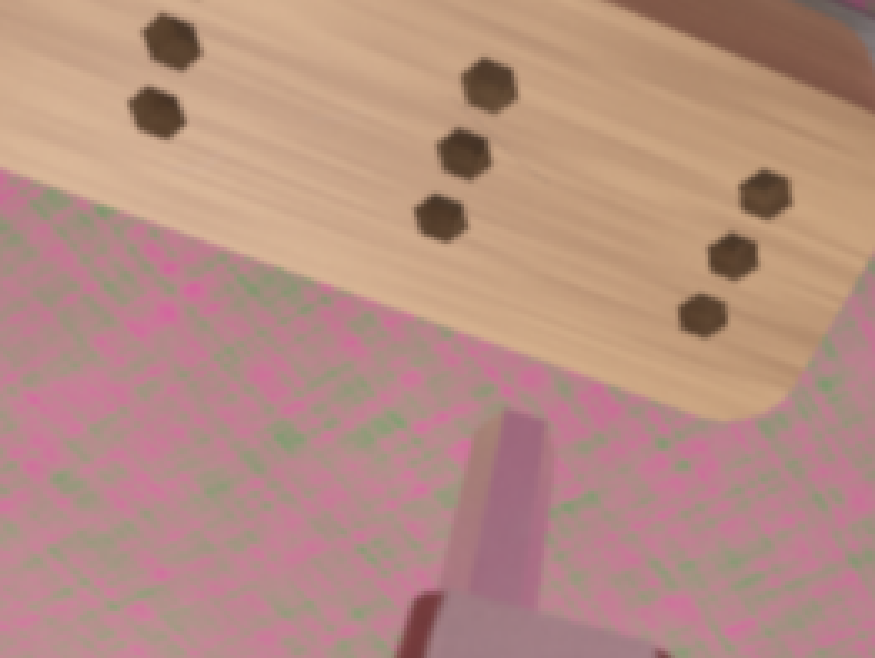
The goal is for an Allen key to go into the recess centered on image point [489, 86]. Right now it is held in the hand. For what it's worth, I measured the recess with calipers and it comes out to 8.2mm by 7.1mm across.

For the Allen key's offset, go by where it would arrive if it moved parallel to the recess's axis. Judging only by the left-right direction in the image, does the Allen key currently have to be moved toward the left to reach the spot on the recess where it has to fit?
Yes
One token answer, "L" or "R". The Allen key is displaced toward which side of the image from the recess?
R
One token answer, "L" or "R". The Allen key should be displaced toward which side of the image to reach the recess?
L
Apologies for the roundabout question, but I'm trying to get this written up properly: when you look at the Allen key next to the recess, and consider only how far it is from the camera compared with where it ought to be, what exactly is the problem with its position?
It's too far from the camera
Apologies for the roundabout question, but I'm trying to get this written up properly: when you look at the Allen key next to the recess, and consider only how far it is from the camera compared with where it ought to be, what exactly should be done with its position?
Move it closer to the camera
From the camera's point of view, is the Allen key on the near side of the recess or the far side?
The far side.
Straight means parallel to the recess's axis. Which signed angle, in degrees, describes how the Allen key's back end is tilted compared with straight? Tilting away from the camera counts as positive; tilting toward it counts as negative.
-3°
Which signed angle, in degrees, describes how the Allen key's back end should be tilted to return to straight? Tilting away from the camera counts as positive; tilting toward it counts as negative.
+3°
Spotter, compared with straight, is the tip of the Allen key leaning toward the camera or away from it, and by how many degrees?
Away from the camera, 3°
